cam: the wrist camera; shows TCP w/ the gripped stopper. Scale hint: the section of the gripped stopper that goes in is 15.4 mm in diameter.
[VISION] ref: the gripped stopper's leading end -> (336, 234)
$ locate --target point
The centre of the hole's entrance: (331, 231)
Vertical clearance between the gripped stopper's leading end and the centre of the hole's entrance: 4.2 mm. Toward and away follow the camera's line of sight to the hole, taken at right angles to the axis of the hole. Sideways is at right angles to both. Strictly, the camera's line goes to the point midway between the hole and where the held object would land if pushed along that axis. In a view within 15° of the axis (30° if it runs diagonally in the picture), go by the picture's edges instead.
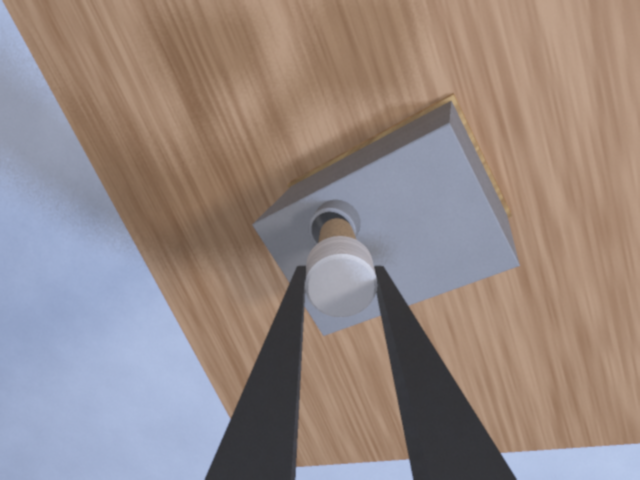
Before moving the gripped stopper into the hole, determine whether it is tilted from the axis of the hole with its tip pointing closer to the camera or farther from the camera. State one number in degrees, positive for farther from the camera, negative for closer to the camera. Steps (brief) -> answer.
Tip at (336, 234)
30 mm back along its center line: (339, 271)
If it were straight, that would be at (315, 270)
The difference has a component of 10.6 px closer to the camera
At about 2.68 px/mm, that's 10.6 / 2.68 = 4.0 mm
Its back end leans asin(4.0 / 30) = 8° that way, so its tip points farther from the camera
Final answer: 8
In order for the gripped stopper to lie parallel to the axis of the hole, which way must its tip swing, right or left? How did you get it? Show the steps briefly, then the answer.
Tip at (336, 234)
30 mm back along its center line: (339, 271)
If it were straight, that would be at (315, 270)
The difference has a component of 20.8 px right
At about 3.14 px/mm, that's 20.8 / 3.14 = 6.6 mm
Its back end leans asin(6.6 / 30) = 13° that way, so its tip points left
Final answer: right
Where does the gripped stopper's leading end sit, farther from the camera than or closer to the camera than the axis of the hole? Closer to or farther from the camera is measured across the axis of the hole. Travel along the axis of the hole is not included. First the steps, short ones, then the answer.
Tip at (336, 234), hole at (331, 231)
Gap along the axis ≈ 4.2 mm
Pushed straight in, it lands at (339, 229)
Its miss has a component of 5.4 px closer to the camera
Scale that way ≈ 2.32 px/mm
Offset = 5.4 / 2.32 = 2.3 mm
Final answer: closer
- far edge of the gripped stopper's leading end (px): (329, 247)
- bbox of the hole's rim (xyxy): [311, 211, 352, 250]
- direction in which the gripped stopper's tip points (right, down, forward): [0.00, -0.40, 0.92]
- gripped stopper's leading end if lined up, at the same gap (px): (328, 235)
